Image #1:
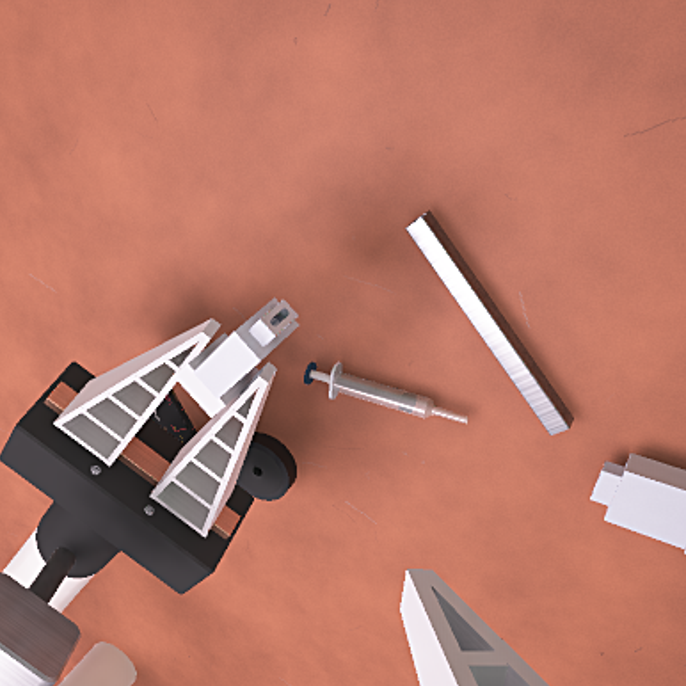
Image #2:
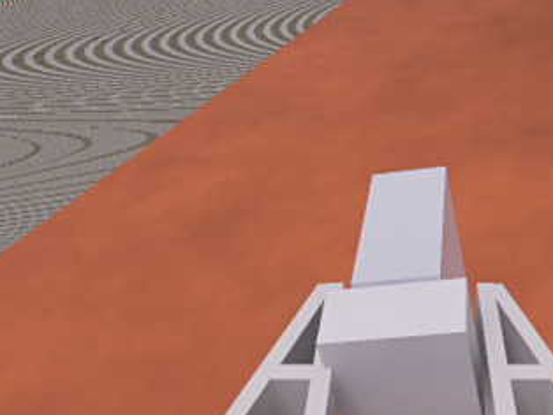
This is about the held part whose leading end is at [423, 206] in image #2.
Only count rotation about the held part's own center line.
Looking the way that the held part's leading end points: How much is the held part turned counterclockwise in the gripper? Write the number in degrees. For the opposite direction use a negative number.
10
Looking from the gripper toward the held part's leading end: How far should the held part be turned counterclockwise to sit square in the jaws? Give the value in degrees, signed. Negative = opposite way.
-10
